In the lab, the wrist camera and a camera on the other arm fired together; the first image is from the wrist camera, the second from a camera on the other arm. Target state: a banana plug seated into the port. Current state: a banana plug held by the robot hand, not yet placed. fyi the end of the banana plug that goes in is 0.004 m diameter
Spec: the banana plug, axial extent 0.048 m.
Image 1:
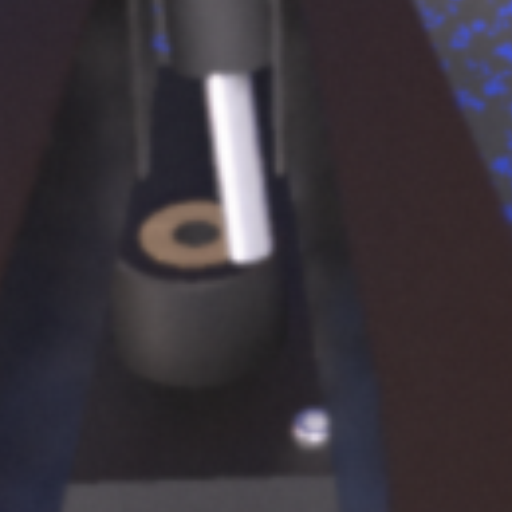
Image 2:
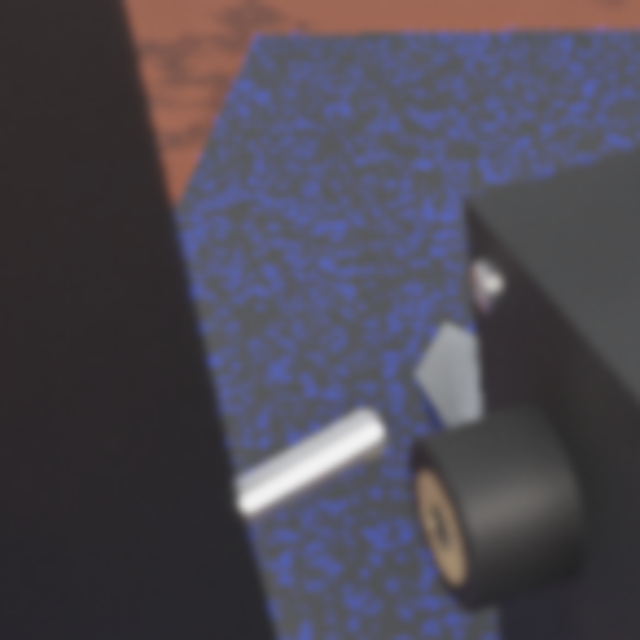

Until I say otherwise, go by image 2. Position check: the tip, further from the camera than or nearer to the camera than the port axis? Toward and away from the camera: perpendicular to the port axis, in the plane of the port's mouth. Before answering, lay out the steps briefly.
Image 2: tip at (380, 427), port at (440, 527)
Image 1: tip at (250, 257), port at (196, 233)
Let g be the gap along the axis, d the offset away from image 2's camera, and s the offset downward in image 2
s ≈ -9.7 mm
In image 2 it looks 2.4 mm out along the axis: 0.97 g + 0.24 d + 0.01 s = 2.4
In image 1 it looks 4.6 mm across the axis (right is positive): 0.82 d - 0.57 s = 4.6
Solving: g = 2.9 mm, d = -1.1 mm
Answer: nearer
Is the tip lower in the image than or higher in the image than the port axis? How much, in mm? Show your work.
Tip at (380, 427), port at (440, 527)
Gap along the axis ≈ 2.8 mm
Pushed straight in, it lands at (410, 418)
Its miss has a component of 113.6 px toward the top of the picture
Scale that way ≈ 11.71 px/mm
Offset = 113.6 / 11.71 = 9.7 mm
Answer: higher, 9.7 mm
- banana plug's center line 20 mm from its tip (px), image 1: (222, 37)
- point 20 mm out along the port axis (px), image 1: (187, 38)
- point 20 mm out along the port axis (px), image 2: (229, 596)
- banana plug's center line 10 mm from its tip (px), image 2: (281, 484)
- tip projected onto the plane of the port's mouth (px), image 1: (251, 285)
